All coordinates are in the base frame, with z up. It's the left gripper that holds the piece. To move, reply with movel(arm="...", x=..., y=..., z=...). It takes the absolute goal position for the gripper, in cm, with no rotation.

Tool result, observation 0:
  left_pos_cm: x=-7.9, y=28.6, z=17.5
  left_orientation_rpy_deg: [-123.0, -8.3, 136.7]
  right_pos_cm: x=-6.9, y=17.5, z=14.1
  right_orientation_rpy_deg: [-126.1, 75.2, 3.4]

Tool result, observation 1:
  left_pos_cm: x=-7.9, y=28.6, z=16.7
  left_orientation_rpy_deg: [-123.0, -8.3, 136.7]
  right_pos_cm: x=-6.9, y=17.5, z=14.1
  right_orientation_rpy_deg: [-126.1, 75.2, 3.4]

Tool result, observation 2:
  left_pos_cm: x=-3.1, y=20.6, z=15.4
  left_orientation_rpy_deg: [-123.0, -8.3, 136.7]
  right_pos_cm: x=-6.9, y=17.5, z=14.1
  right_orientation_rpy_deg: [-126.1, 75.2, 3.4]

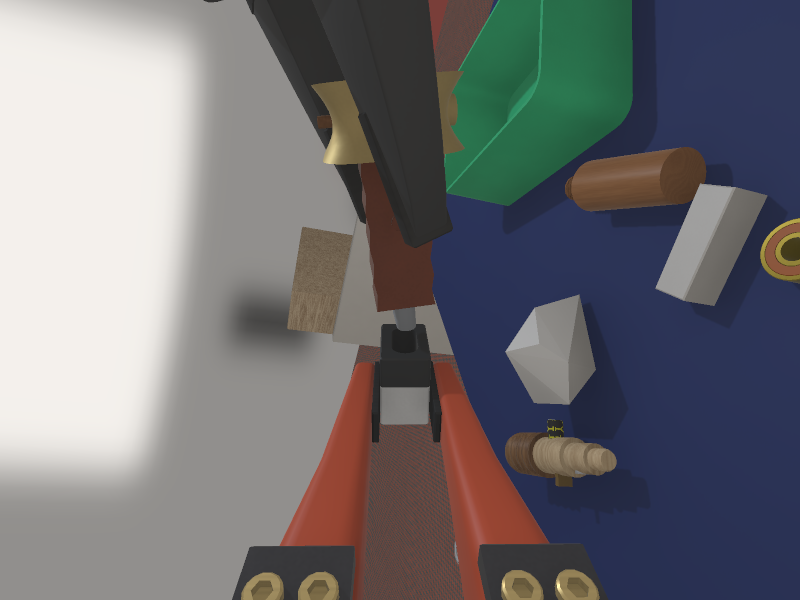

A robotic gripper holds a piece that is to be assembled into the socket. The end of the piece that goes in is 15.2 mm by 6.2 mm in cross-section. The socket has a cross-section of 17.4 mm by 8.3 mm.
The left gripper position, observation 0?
x=-7.9, y=28.6, z=17.5
